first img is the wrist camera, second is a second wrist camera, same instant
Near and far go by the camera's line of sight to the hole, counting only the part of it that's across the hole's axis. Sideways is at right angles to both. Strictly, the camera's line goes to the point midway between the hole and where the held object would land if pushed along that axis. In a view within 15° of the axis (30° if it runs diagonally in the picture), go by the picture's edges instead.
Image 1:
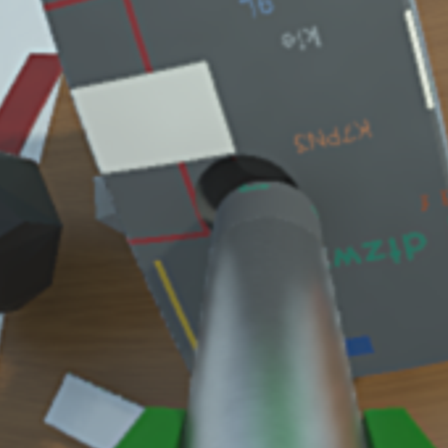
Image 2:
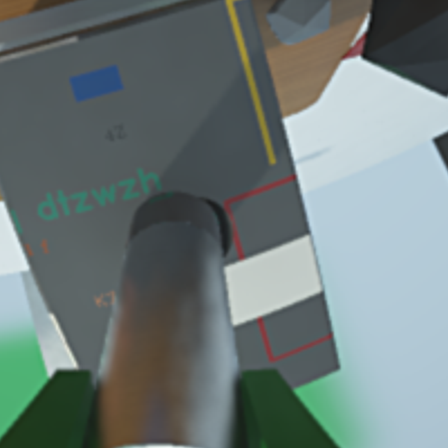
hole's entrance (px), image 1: (247, 202)
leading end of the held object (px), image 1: (266, 226)
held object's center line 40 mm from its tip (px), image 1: (271, 377)
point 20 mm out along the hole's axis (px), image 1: (223, 266)
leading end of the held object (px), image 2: (174, 229)
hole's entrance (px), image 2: (190, 237)
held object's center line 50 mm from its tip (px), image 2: (167, 402)
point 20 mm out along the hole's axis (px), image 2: (210, 280)
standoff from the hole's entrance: 3 mm
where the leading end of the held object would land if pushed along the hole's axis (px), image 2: (172, 225)
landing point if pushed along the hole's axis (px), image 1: (268, 219)

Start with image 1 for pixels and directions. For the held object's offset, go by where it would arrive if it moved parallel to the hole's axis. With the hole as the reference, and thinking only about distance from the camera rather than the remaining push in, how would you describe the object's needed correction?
Closer to the camera

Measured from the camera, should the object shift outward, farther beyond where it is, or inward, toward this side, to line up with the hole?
Inward

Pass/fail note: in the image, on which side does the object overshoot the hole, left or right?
Right

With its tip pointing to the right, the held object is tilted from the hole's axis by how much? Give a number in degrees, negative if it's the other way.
-7.9

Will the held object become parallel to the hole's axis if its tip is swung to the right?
yes

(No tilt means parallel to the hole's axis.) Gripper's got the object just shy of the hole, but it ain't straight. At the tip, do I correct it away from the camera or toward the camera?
Toward

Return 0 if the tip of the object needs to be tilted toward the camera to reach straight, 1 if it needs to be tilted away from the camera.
0

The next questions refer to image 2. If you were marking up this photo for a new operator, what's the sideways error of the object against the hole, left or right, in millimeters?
Left, 2 mm

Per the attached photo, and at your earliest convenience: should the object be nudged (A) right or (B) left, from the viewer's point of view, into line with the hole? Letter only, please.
A
